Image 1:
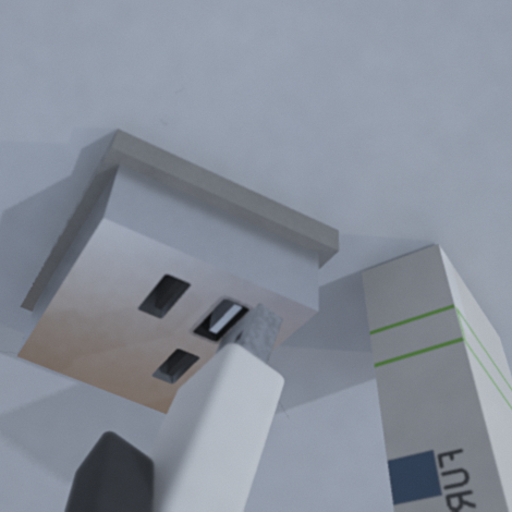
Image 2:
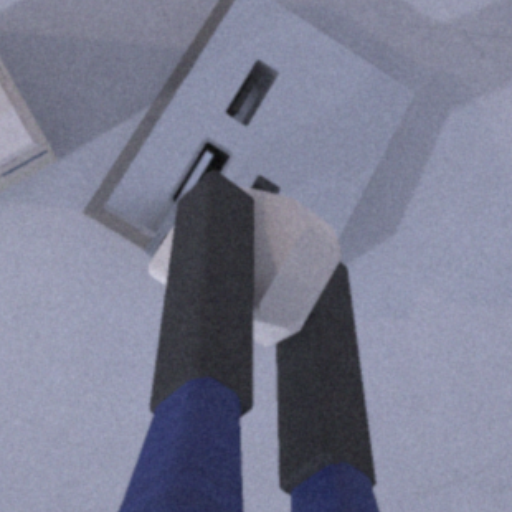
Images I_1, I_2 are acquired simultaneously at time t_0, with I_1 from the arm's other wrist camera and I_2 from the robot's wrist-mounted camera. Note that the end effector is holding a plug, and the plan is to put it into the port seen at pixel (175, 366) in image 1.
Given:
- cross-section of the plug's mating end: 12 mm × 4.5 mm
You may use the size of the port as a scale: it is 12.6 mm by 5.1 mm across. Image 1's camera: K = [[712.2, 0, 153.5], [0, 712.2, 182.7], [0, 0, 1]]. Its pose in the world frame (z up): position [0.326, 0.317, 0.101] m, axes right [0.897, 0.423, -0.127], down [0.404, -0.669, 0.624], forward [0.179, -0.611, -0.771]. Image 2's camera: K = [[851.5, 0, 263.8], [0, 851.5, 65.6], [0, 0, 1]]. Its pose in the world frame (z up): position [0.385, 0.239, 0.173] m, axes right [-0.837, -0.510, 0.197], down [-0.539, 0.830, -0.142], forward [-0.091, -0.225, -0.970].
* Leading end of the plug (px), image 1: (251, 328)
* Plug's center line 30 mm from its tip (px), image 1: (188, 488)
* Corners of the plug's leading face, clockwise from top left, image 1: (221, 338), (260, 301), (283, 318), (243, 354)
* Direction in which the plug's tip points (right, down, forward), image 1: [0.38, -0.53, 0.76]
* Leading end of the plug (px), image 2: (172, 228)
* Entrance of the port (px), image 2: (252, 92)
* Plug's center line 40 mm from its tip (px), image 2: (277, 270)
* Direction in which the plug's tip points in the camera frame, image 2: [-0.43, 0.04, 0.90]
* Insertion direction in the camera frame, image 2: [-0.24, 0.22, 0.95]
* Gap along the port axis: 7.9 mm
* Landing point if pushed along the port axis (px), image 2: (166, 229)
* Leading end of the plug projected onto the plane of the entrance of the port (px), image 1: (254, 290)
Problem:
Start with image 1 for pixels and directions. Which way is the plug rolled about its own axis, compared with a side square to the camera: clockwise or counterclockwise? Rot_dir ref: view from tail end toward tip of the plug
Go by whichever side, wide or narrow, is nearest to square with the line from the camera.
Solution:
Clockwise
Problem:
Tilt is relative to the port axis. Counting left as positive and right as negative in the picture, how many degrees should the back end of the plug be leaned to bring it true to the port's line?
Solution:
-13°
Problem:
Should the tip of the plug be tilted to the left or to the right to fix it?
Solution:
The tip should be tilted to the left.
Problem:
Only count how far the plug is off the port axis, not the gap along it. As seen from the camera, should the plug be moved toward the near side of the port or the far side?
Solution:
far
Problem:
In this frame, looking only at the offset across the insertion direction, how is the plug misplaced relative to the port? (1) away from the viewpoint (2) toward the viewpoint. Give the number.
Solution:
2
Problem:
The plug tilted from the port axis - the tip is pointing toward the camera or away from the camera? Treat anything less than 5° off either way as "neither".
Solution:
Away
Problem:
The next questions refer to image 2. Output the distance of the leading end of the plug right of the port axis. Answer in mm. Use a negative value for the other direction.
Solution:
-15.7
